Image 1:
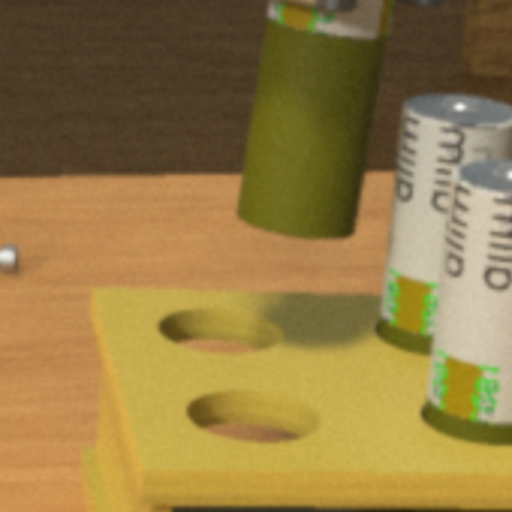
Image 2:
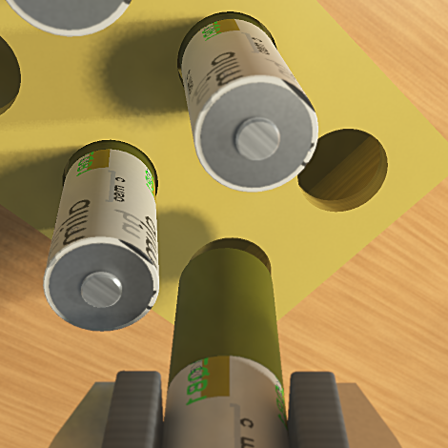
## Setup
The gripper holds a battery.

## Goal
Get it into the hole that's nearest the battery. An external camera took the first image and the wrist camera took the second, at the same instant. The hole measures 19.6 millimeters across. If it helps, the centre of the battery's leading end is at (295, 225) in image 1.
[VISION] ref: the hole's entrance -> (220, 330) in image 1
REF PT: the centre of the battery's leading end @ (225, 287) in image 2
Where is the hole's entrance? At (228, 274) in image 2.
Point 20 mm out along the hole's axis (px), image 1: (230, 208)
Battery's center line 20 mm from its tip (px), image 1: (316, 96)
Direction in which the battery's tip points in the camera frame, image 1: [-0.16, 0.95, 0.27]
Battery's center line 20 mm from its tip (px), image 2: (225, 354)
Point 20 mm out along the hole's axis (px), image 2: (239, 330)
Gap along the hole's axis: 19.4 mm
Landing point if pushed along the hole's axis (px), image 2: (216, 236)
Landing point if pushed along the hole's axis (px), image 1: (284, 344)

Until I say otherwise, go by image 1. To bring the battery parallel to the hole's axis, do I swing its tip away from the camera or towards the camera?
Away

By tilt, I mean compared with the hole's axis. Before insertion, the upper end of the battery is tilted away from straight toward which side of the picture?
Right

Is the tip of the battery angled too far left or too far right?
Too far left

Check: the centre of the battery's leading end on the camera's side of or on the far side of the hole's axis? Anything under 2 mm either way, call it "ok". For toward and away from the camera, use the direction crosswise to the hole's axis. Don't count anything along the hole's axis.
Camera's side

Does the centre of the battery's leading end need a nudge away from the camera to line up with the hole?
Yes
